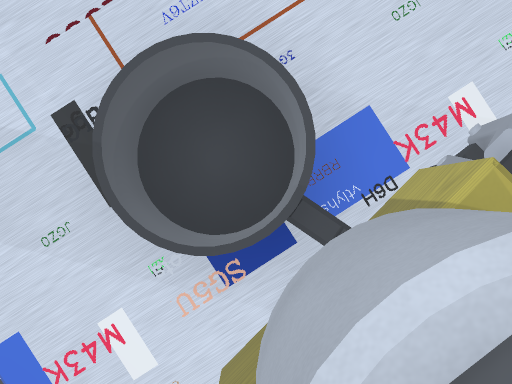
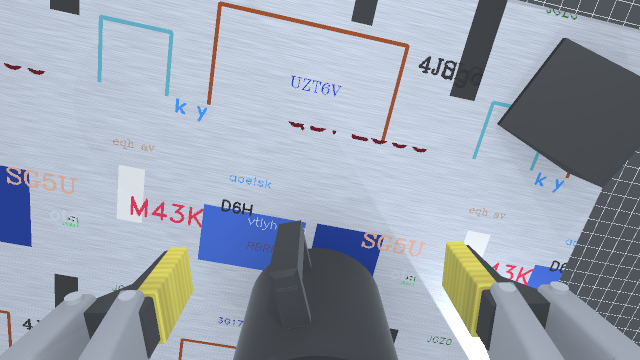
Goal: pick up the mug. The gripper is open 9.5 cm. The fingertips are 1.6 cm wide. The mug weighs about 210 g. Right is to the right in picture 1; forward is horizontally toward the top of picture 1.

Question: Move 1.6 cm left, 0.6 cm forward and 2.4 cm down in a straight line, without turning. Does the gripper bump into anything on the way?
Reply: No.
